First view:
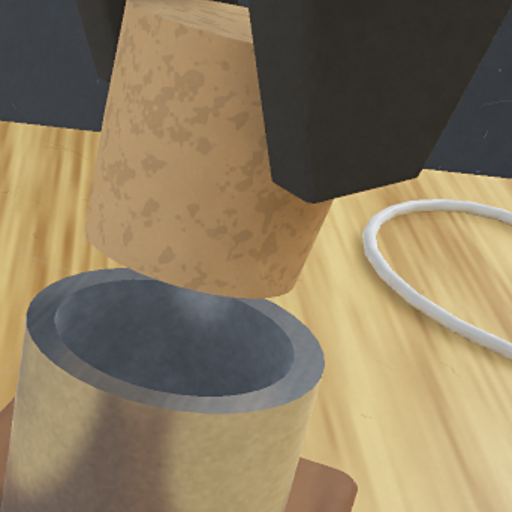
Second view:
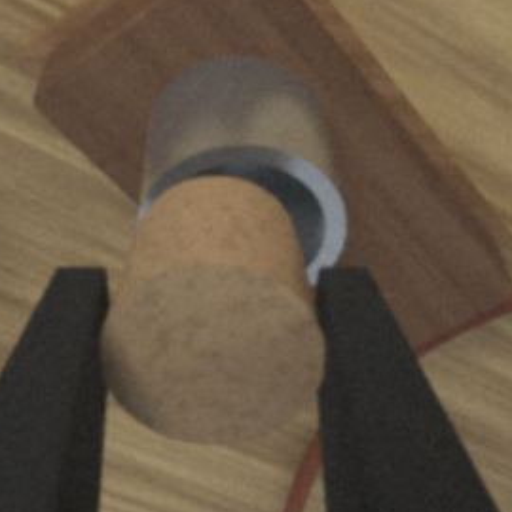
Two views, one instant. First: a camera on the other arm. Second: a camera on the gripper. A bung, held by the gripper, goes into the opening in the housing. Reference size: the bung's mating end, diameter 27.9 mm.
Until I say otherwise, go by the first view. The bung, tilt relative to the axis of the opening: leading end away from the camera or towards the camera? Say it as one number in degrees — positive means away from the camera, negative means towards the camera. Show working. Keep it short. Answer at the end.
Leading end at x=188, y=253
20 mm back along its center line: x=238, y=90
If it were straight, that would be at x=221, y=91
The difference has a component of 5.8 px away from the camera
At about 2.58 px/mm, that's 5.8 / 2.58 = 2.2 mm
Its tail end leans asin(2.2 / 20) = 6° that way, so its leading end points towards the camera
Answer: -6
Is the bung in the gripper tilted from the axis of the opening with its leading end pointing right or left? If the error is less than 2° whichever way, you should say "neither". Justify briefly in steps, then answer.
Leading end at x=188, y=253
20 mm back along its center line: x=238, y=90
If it were straight, that would be at x=221, y=91
The difference has a component of 17.1 px right
At about 9.14 px/mm, that's 17.1 / 9.14 = 1.9 mm
Its tail end leans asin(1.9 / 20) = 5° that way, so its leading end points left
Answer: Left
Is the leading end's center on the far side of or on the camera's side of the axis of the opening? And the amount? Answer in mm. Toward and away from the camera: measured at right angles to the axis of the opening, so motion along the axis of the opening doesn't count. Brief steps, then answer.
The first view: leading end at x=188, y=253, opening at x=173, y=333
The second view: leading end at x=216, y=247, opening at x=241, y=231
Let g be the gap along the axis, d the offset away from the first view's camera, and s the offset to the right in the first view
s ≈ 0.0 mm
In the first view it looks 9.7 mm out along the axis: 0.89 g + 0.46 d = 9.7
In the second view it looks 2.4 mm out along the axis: 0.63 g - 0.51 d - 0.58 s = 2.4
Solving: g = 8.1 mm, d = 5.3 mm
Answer: 5.3 mm to the far side
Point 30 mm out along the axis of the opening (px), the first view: x=222, y=88
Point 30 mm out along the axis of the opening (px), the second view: x=248, y=368
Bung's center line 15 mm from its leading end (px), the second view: x=214, y=303
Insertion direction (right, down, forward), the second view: [0.00, -0.54, 0.84]
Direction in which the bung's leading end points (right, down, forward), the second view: [0.03, -0.41, 0.91]
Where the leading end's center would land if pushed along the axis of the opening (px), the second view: x=216, y=215
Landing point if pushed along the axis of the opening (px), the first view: x=176, y=313
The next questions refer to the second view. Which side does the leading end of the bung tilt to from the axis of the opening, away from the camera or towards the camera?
Away
